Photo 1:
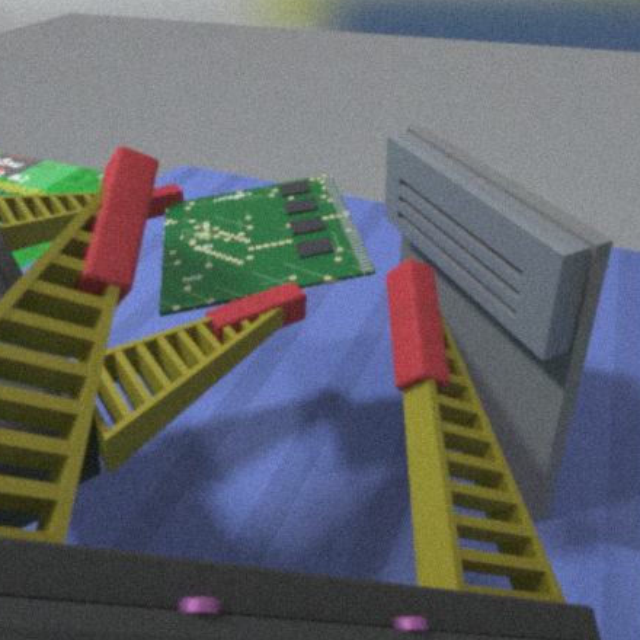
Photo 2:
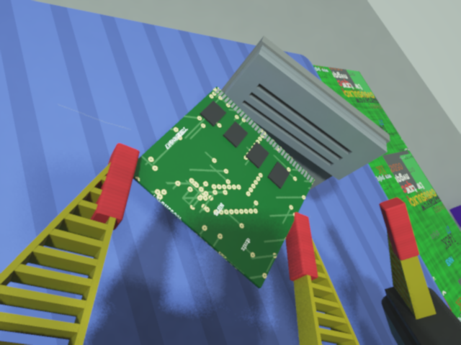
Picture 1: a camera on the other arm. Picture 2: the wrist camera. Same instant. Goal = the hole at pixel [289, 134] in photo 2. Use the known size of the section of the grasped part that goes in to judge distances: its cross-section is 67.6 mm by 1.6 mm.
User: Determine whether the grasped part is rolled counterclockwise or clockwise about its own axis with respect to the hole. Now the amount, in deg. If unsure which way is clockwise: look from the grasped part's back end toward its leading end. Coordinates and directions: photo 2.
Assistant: 0.0°
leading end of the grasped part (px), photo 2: (266, 134)
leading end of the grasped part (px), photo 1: (350, 217)
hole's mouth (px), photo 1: (449, 258)
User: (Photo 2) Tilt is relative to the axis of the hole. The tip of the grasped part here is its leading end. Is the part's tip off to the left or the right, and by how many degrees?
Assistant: The right, 14.4°
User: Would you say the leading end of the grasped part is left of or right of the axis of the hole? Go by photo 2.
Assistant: left
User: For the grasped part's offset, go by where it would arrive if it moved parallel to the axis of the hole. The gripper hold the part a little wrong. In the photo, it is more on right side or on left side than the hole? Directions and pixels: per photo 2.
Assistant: Left side
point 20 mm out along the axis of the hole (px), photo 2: (285, 158)
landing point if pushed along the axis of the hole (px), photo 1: (418, 201)
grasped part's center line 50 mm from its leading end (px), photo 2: (216, 202)
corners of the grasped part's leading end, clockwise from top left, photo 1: (331, 175), (374, 267), (374, 272), (331, 178)
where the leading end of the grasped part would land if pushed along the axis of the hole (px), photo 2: (274, 102)
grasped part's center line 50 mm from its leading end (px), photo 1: (209, 244)
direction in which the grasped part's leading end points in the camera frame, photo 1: [0.98, -0.18, 0.08]
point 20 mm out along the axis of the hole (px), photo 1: (398, 272)
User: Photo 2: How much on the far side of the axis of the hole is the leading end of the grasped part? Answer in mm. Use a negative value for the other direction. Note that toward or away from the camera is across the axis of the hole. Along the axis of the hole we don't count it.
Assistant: -21.1
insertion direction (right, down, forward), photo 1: [0.92, -0.20, 0.33]
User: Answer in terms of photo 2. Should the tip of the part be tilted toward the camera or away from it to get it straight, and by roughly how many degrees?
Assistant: Toward the camera, 2.0°
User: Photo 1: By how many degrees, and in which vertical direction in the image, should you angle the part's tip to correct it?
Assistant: 3.5° up
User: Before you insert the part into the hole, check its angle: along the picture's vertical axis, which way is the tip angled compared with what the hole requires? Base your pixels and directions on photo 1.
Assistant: Down
